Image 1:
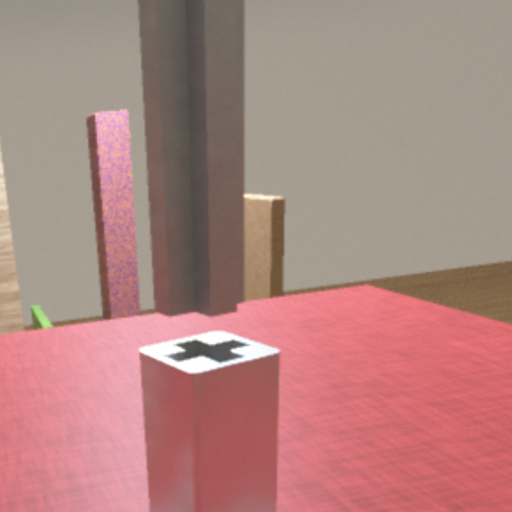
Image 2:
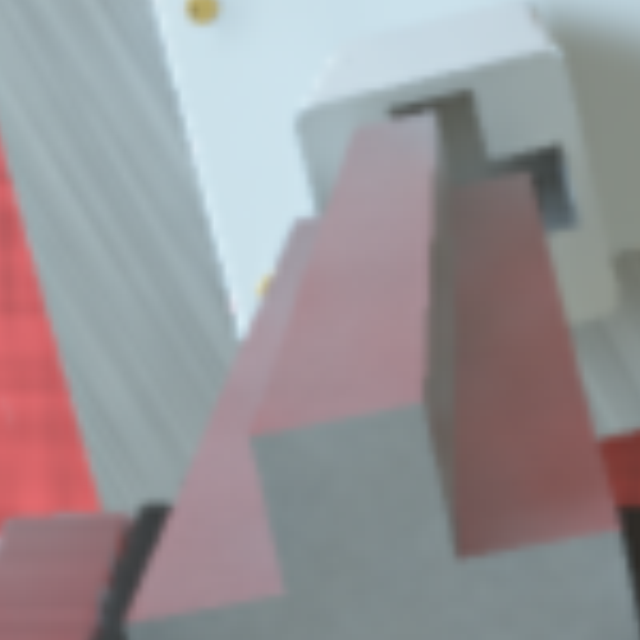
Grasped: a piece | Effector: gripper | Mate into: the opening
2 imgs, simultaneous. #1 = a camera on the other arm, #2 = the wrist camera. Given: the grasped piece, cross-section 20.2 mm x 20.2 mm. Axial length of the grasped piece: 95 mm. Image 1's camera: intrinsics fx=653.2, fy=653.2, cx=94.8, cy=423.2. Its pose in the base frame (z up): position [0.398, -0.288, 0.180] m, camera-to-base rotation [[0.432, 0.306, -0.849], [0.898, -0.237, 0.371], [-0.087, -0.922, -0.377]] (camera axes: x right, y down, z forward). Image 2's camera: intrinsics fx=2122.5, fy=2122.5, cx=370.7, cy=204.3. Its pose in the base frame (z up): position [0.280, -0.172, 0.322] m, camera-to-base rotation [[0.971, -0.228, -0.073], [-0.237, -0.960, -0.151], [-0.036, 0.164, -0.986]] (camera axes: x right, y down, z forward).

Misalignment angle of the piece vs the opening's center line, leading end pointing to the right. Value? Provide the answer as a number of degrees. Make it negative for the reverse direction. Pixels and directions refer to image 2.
0
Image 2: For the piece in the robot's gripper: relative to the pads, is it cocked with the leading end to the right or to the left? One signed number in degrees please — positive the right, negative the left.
1
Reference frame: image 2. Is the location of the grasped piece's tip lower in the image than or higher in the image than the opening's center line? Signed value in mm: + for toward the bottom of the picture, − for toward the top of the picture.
0.4
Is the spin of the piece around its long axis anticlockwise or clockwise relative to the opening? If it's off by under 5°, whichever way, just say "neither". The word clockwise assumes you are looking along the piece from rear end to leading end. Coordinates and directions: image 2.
neither
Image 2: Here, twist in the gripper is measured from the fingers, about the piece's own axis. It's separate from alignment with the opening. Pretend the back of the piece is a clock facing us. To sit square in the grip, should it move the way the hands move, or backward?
It should move the way the hands move, 12°.
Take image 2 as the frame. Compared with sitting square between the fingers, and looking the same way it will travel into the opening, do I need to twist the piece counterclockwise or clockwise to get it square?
clockwise
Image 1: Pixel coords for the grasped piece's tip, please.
(199, 307)
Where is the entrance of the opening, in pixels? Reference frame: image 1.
(207, 350)
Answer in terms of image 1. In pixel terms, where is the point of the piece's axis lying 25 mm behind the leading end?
(196, 194)
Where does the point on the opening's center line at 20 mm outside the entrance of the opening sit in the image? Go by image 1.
(205, 264)
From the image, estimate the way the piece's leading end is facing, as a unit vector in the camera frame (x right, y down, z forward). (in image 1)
[0.09, 0.92, 0.38]
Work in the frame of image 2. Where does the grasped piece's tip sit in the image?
(419, 235)
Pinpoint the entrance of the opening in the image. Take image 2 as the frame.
(457, 211)
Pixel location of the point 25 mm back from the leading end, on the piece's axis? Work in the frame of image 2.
(415, 296)
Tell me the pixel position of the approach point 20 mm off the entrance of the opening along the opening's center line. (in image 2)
(458, 253)
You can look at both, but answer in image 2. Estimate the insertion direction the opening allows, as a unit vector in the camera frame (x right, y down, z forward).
[0.04, -0.16, 0.99]
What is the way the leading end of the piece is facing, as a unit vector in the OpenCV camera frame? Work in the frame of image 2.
[0.04, -0.16, 0.99]
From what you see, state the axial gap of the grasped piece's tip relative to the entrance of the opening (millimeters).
9.7
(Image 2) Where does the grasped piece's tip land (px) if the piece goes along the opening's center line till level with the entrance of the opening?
(421, 215)
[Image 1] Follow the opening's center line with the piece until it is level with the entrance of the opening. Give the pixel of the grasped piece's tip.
(200, 347)
